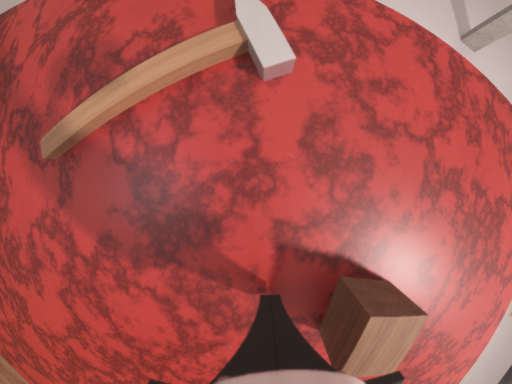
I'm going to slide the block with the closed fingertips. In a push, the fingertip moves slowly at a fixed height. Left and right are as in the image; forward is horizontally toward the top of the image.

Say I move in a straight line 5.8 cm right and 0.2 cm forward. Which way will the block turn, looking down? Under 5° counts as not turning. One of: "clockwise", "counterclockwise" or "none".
clockwise
